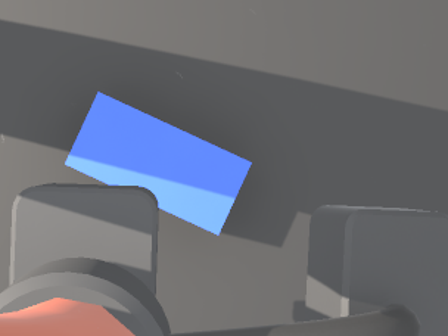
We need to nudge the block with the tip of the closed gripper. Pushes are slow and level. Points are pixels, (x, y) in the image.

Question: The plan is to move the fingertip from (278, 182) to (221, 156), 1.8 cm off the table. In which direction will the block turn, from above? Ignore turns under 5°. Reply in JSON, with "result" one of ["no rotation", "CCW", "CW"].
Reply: {"result": "CCW"}
